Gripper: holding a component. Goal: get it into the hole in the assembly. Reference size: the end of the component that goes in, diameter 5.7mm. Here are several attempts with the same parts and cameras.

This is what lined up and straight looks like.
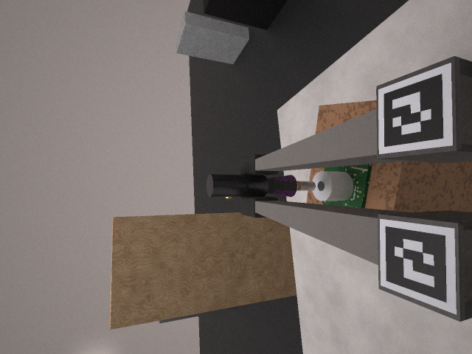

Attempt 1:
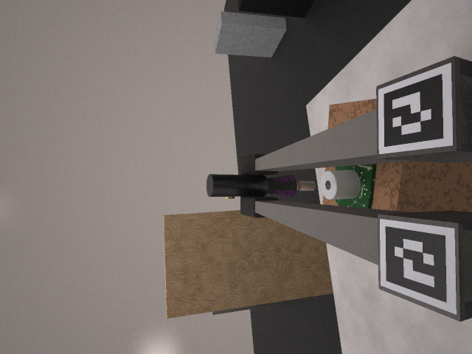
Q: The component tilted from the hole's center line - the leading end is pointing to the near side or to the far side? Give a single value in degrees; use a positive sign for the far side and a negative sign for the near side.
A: 10
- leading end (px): (312, 186)
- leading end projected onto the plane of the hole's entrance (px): (333, 185)

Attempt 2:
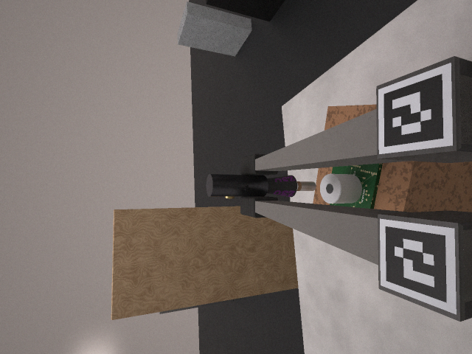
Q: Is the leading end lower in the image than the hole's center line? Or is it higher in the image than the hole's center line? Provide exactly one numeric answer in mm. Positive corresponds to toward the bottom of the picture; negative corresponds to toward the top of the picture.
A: -1
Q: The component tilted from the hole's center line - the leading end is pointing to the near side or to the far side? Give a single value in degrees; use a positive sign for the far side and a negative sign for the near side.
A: -1
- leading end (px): (313, 186)
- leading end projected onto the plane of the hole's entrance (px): (328, 186)

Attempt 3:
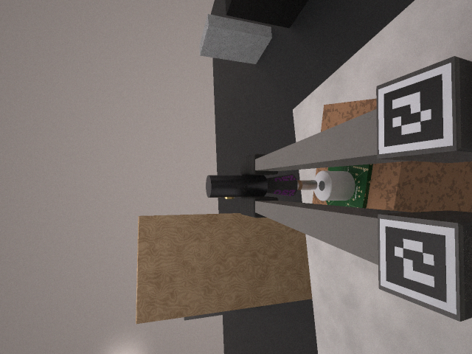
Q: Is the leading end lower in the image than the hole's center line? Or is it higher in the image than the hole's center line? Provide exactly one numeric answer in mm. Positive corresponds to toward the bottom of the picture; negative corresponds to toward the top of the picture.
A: -1
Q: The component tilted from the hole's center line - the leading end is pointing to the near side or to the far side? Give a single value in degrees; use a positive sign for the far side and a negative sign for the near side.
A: 2
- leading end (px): (314, 184)
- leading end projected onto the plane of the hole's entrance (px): (324, 184)

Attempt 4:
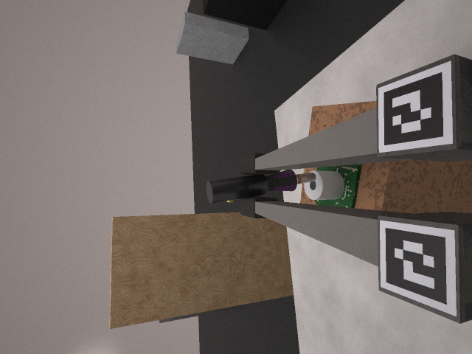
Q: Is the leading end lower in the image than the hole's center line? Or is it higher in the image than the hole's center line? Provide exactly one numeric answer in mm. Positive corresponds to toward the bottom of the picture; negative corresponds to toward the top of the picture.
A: -5
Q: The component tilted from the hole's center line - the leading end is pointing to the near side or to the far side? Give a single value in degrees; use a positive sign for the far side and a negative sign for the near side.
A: -1
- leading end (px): (313, 176)
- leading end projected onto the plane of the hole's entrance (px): (319, 177)

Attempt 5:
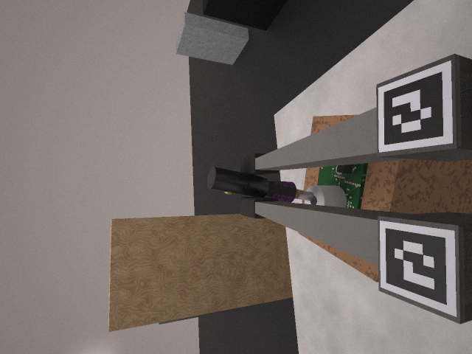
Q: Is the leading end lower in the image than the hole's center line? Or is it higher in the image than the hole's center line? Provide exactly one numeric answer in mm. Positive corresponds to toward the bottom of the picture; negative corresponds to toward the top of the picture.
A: -3
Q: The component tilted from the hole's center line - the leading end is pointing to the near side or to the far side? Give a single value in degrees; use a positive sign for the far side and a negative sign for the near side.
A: 3
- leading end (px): (310, 196)
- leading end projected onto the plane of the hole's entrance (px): (311, 196)
